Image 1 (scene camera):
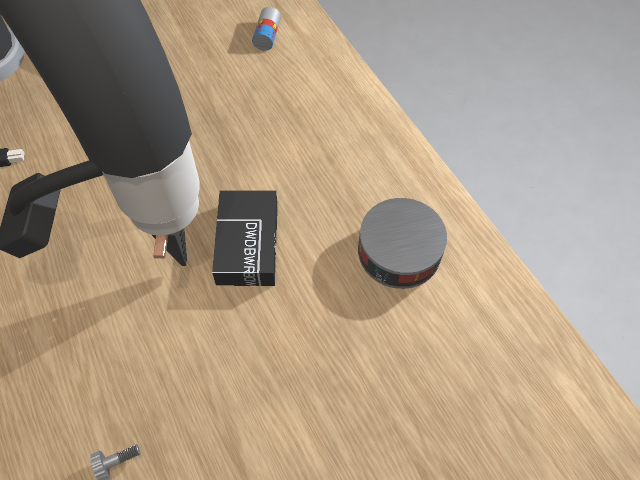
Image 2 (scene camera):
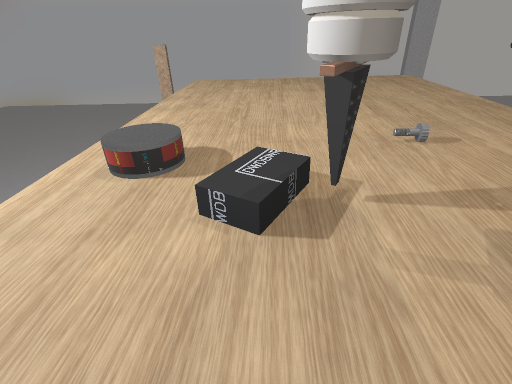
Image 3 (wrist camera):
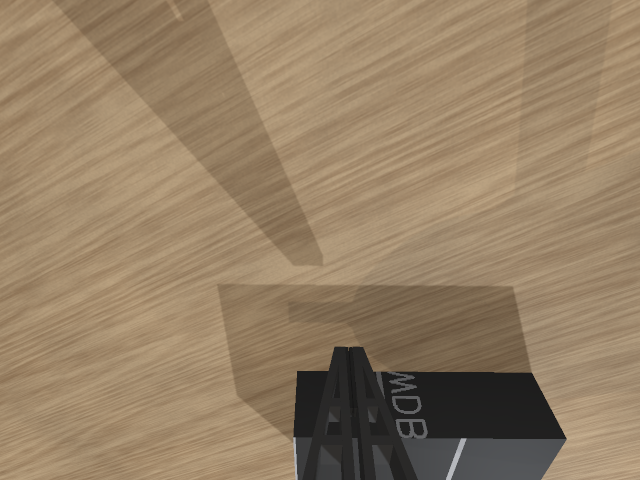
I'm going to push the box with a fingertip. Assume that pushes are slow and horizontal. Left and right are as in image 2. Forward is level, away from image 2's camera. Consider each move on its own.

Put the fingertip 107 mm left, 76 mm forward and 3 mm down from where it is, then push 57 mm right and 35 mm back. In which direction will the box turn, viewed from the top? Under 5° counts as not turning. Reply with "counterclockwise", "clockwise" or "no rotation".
clockwise

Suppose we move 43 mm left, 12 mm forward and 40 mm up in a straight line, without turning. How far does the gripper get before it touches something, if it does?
All the way

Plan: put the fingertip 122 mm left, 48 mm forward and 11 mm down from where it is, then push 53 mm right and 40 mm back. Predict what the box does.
It slides along with almost no turn.

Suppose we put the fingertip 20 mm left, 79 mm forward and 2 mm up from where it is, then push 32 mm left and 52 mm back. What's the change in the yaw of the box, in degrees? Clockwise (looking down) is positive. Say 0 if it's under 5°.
0

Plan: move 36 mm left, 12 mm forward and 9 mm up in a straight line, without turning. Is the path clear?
No

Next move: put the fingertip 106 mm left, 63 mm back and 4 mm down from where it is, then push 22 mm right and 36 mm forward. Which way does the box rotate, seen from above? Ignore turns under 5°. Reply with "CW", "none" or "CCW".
none
